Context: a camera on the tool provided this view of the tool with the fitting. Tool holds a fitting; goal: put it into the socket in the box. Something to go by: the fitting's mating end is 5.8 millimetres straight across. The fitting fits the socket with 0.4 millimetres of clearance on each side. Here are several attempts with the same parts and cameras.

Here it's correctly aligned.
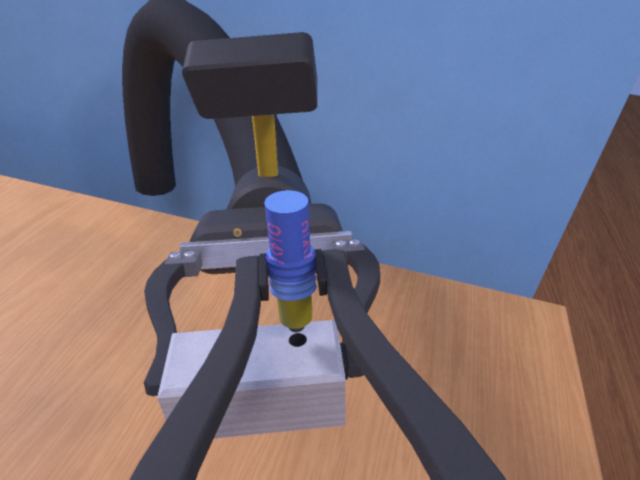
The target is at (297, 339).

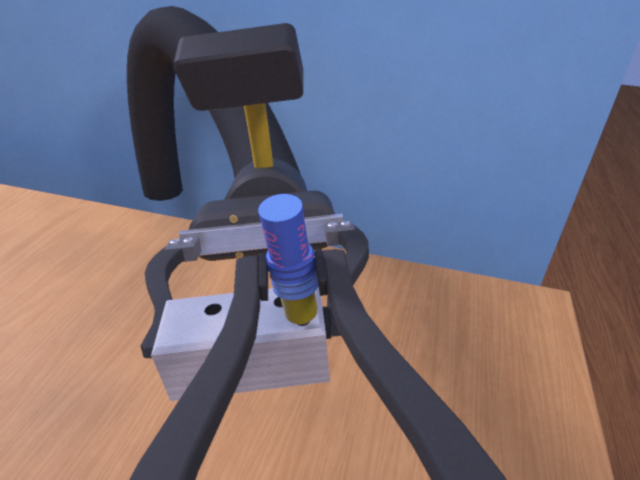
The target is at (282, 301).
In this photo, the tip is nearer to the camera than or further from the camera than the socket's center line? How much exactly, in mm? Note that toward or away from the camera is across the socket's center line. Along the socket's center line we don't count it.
nearer, 14.3 mm
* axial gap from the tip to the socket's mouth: 2.6 mm

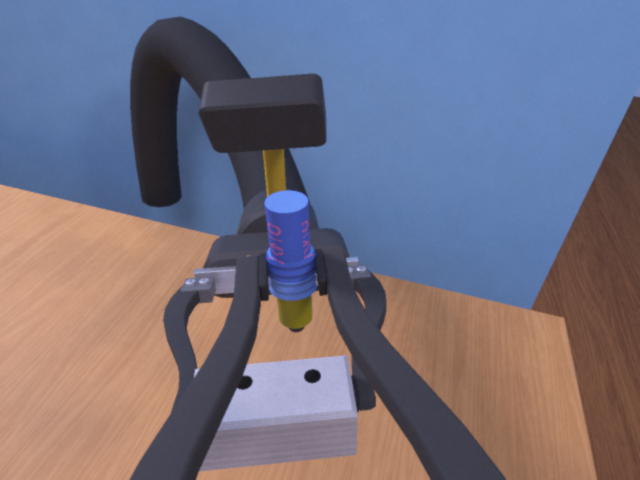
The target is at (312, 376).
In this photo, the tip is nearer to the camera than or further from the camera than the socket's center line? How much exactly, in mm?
nearer, 0.1 mm
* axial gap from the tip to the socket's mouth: 27.6 mm

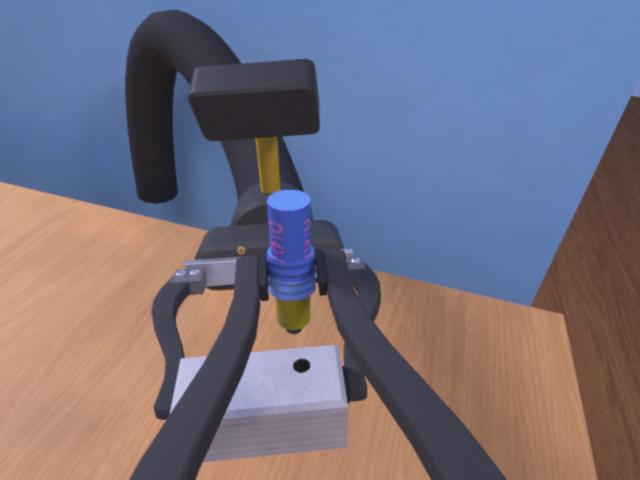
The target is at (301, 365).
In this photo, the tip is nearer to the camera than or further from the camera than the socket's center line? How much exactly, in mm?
further, 0.3 mm
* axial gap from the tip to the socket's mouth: 19.4 mm
